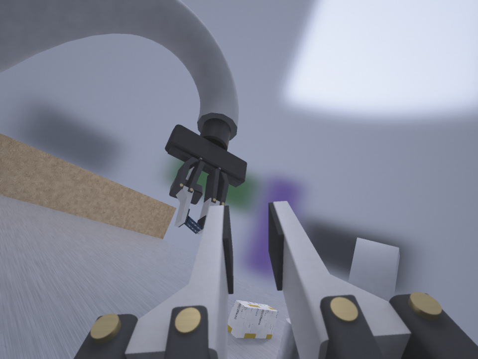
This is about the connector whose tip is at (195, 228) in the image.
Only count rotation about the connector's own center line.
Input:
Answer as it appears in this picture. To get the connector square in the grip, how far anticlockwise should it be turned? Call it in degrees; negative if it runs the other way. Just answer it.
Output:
19

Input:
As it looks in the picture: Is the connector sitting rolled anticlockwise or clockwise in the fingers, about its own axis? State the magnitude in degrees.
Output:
Clockwise, 19 degrees

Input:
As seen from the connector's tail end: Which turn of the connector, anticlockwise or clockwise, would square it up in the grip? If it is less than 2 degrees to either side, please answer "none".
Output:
Clockwise

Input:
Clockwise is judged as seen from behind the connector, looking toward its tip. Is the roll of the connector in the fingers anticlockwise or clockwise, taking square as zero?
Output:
Anticlockwise
